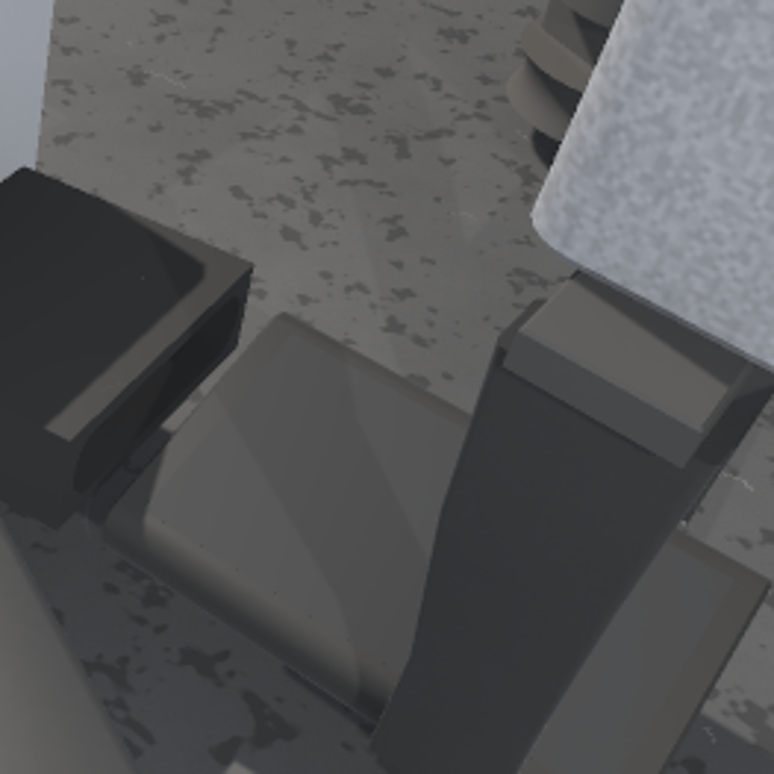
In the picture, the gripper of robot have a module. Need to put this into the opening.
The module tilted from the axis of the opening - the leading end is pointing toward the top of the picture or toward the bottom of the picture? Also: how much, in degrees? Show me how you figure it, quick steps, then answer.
Leading end at (194, 422)
50 mm back along its center line: (452, 577)
If it were straight, that would be at (465, 552)
The difference has a component of 28.6 px toward the bottom of the picture
At about 6.2 px/mm, that's 28.6 / 6.2 = 4.6 mm
Its tail end leans asin(4.6 / 50) = 5° that way, so its leading end points toward the top of the picture
Answer: 5 deg up
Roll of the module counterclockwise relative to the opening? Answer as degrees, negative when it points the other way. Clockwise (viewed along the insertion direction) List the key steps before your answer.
Across its leading end, its midline runs from (101, 531) to (280, 322)
Matched to the opening, that would run from (105, 502) to (273, 352)
So it's rolled about 17° counterclockwise
Answer: 17
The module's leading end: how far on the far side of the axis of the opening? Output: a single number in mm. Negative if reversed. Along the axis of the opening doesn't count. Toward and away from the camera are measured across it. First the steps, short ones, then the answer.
Leading end at (194, 422), opening at (161, 389)
Gap along the axis ≈ 8.2 mm
Pushed straight in, it lands at (154, 403)
Its miss has a component of 0.9 px to the near side
Scale that way ≈ 1.78 px/mm
Offset = 0.9 / 1.78 = 0.5 mm
Answer: -0.5
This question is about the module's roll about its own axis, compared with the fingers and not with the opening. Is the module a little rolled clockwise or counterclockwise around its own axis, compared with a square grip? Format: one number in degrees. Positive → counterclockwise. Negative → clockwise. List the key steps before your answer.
Across its leading end, its midline runs from (101, 531) to (280, 322)
Square in the fingers, that would run from (105, 501) to (273, 352)
So it's rolled about 17° counterclockwise
Answer: 17
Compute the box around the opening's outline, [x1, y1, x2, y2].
[69, 285, 243, 506]
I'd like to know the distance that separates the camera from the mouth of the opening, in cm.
30.0 cm
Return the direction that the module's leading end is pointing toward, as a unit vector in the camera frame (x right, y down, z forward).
[-0.77, -0.45, 0.44]
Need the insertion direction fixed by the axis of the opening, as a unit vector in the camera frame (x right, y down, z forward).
[-0.82, -0.37, 0.43]
